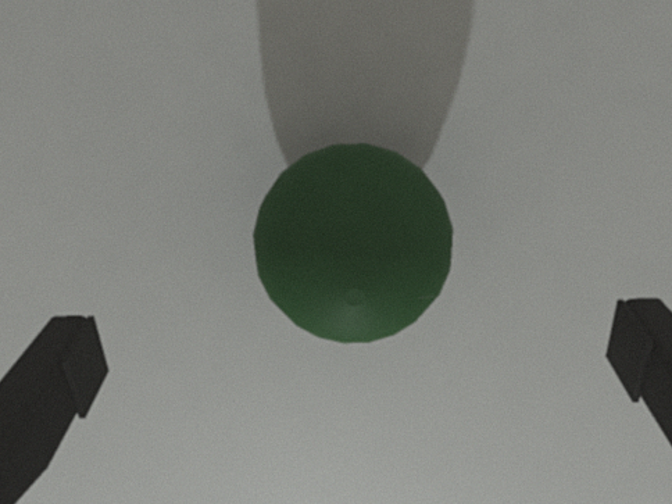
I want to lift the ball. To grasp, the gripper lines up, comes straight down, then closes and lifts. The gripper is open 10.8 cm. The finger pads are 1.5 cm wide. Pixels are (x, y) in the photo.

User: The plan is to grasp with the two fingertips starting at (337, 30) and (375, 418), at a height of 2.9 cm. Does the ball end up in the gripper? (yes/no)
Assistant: yes
